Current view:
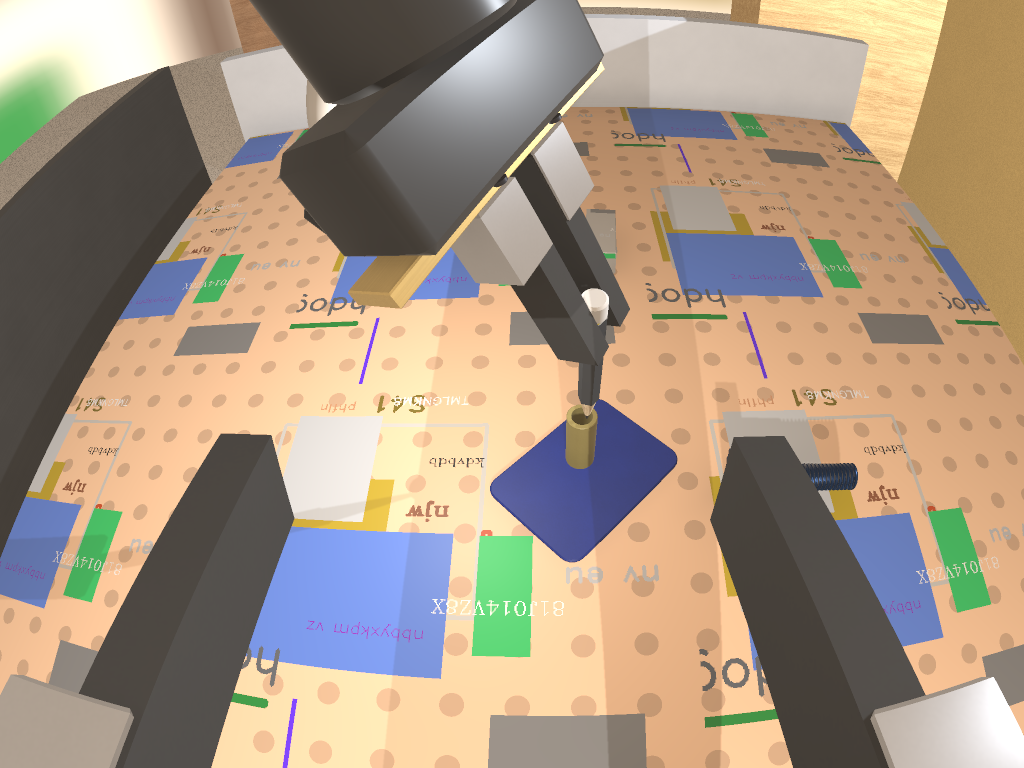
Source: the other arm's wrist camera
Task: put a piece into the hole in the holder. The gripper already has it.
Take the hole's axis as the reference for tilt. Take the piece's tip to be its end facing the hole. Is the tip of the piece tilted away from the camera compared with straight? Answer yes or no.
yes
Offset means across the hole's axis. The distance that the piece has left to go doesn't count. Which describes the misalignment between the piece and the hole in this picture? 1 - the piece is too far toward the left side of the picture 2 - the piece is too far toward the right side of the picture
2
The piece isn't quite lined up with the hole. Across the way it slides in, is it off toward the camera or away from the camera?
toward
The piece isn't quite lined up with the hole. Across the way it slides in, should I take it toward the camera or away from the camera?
away
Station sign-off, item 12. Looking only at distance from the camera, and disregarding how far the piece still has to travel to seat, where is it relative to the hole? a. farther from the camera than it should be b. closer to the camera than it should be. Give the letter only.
b
